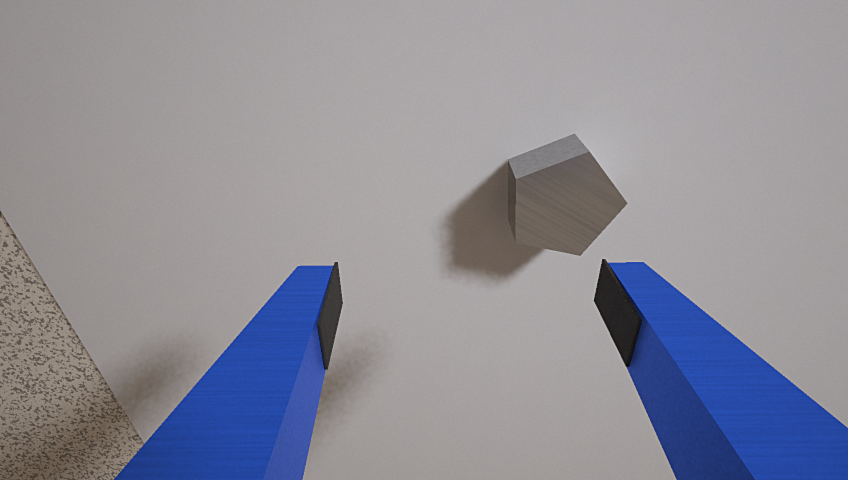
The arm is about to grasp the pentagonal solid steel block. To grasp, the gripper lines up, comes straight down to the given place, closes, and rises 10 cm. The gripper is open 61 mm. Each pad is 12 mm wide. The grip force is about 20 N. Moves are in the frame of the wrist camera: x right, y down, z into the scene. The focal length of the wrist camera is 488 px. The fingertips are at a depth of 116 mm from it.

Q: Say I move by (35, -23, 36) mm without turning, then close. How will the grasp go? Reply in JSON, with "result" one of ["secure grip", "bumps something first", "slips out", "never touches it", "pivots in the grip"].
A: {"result": "secure grip"}
